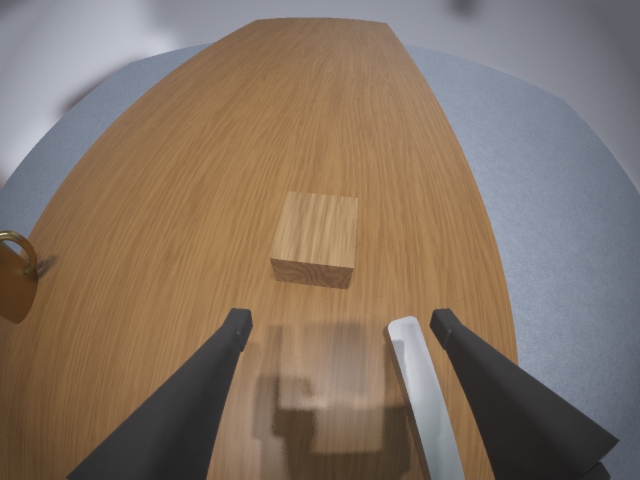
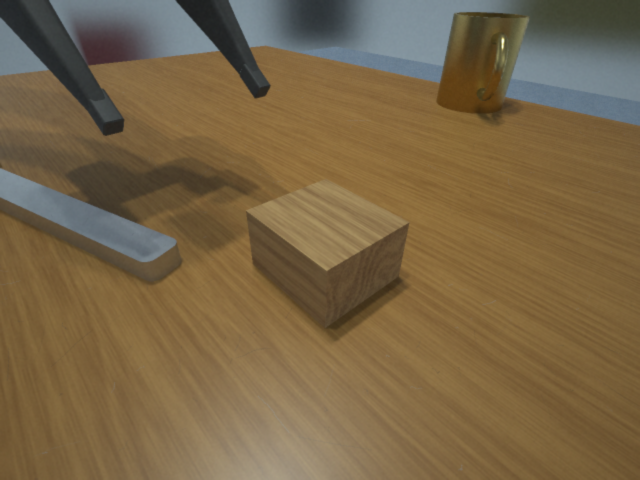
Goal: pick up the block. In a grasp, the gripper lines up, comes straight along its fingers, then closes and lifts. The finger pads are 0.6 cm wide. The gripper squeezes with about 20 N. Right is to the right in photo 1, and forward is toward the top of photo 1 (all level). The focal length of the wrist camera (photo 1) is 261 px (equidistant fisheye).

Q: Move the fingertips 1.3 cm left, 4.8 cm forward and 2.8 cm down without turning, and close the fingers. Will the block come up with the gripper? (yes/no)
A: no
